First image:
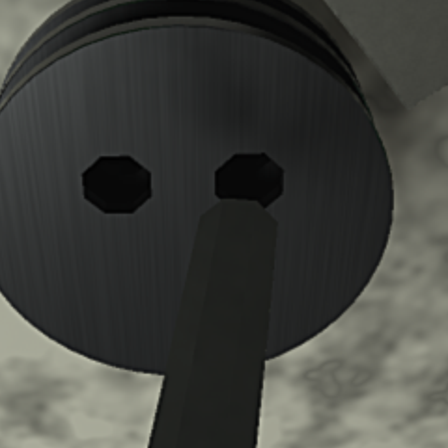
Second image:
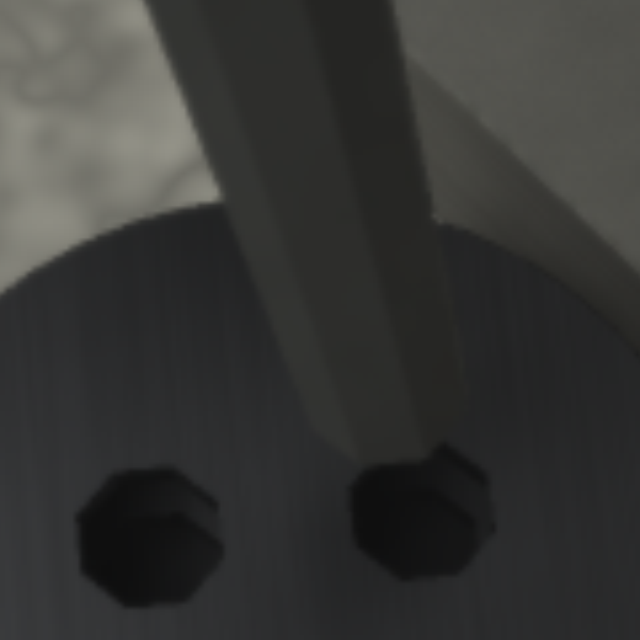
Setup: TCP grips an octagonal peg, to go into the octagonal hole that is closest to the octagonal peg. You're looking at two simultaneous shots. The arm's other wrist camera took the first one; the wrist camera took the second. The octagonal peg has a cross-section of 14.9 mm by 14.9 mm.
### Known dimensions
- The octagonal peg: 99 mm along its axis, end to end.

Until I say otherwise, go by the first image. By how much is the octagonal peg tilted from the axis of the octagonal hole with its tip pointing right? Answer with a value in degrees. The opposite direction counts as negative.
7

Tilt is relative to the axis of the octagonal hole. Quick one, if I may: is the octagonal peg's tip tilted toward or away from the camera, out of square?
Away

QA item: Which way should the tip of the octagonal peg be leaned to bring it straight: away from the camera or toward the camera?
The tip should be leaned 4° toward the camera.

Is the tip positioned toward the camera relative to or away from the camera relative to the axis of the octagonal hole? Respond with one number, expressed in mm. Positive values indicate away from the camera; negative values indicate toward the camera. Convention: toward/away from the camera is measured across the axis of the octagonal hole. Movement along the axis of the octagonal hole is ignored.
-5
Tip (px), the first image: (238, 232)
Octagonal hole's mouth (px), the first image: (249, 182)
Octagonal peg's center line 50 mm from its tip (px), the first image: (209, 412)
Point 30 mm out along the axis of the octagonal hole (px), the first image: (259, 266)
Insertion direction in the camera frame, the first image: [0.00, -0.62, 0.78]
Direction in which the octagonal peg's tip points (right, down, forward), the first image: [0.14, -0.57, 0.81]
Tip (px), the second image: (387, 389)
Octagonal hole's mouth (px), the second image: (421, 509)
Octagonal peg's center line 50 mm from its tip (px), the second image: (310, 127)
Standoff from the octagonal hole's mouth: 25 mm
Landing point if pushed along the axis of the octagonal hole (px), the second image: (380, 472)
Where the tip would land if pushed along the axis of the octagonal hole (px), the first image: (231, 165)
